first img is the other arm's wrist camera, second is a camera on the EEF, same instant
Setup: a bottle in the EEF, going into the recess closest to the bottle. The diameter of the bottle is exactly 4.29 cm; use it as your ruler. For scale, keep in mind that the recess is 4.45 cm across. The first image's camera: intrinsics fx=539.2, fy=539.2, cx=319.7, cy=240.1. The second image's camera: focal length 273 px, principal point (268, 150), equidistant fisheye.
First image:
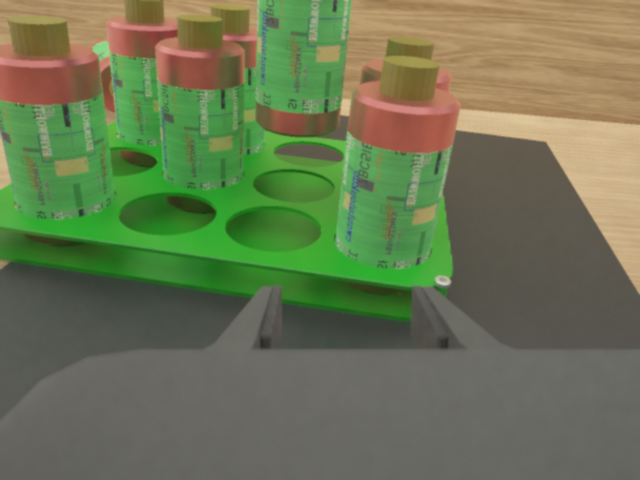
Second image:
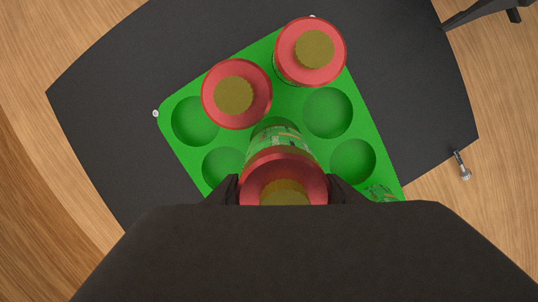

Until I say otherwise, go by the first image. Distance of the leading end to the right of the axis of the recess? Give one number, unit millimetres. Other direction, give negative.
0
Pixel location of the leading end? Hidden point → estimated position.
(297, 124)
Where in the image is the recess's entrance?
(294, 184)
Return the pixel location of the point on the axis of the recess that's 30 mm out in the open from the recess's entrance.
(297, 131)
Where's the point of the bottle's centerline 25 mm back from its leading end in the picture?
(300, 75)
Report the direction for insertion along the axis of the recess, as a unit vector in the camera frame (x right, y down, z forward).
[-0.08, 0.87, 0.49]
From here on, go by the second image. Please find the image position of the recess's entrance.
(276, 142)
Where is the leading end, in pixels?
(278, 152)
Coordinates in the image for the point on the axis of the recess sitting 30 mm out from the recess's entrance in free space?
(277, 151)
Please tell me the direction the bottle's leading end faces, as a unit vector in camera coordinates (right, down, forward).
[0.00, -0.25, 0.97]
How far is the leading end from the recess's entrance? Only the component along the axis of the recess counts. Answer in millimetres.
33 mm
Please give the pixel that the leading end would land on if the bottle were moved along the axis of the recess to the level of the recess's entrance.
(276, 142)
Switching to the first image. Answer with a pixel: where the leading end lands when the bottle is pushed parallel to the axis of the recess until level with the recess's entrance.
(293, 184)
